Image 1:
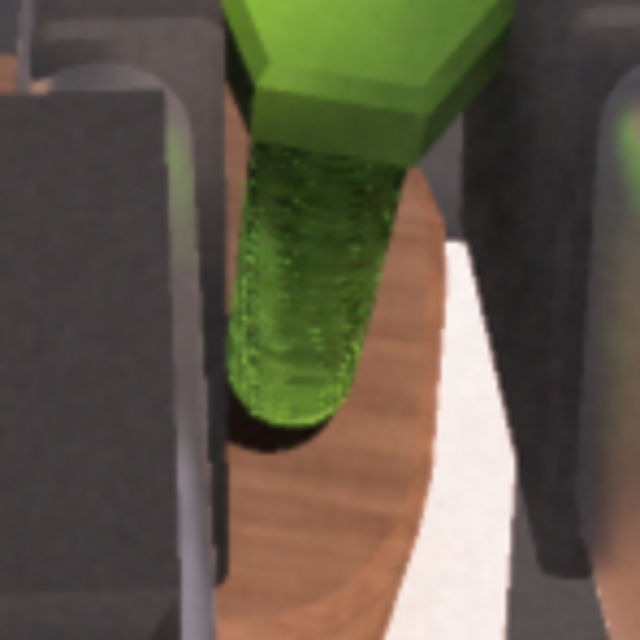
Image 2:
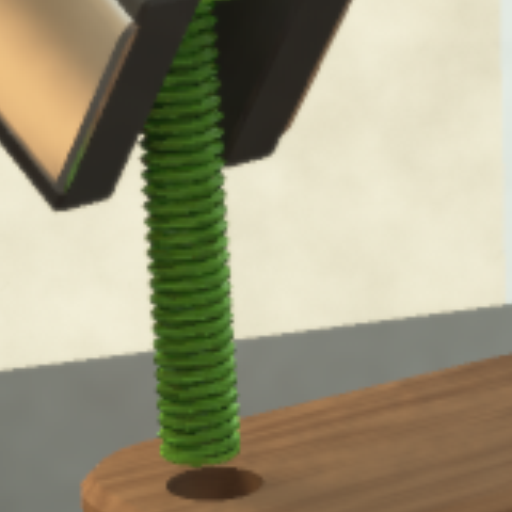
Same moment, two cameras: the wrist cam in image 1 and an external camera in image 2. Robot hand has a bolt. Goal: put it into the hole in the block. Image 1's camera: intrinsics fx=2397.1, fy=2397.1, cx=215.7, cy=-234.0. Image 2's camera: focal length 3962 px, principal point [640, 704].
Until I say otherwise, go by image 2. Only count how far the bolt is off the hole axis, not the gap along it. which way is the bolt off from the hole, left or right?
left
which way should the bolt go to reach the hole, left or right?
right
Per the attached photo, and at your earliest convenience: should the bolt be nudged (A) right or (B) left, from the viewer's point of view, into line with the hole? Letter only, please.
A
